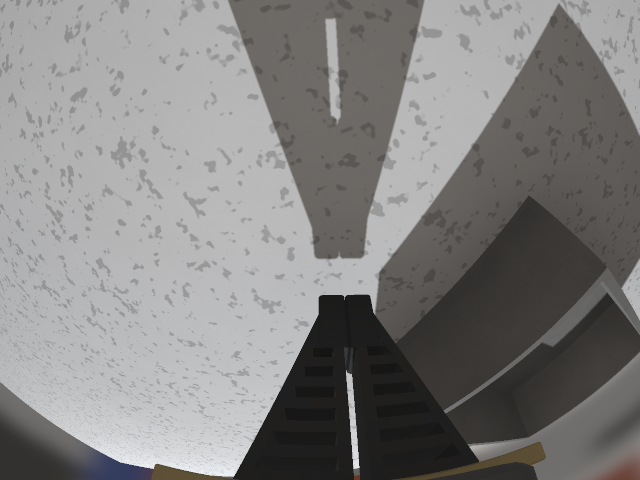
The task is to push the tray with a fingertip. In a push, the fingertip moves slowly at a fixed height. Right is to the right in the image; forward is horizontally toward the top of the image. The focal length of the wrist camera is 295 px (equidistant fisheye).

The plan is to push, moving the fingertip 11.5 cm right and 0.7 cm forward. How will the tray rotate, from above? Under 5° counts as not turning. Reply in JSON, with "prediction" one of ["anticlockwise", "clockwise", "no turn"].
{"prediction": "clockwise"}

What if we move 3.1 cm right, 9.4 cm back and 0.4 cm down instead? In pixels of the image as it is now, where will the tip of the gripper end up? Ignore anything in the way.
[382, 401]

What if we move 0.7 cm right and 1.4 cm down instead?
[358, 285]

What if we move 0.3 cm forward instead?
[343, 304]
